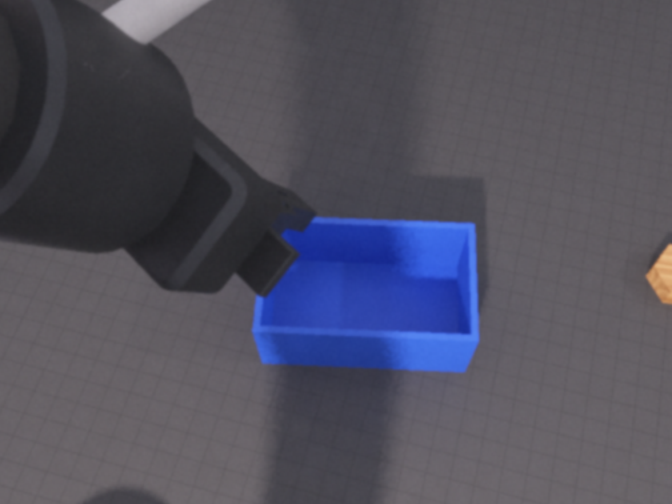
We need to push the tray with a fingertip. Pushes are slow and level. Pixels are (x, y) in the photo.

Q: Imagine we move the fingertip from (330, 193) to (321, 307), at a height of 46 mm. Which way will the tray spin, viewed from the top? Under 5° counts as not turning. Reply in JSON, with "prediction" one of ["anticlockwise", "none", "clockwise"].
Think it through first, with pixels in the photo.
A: In the photo, it goes mostly down.
The center of mass is at (366, 298). Projected to the push's height, it's at (367, 283).
The push's line passes left of the center of mass.
Pushing down, left of the center of mass, turns it counterclockwise.
Answer: {"prediction": "anticlockwise"}
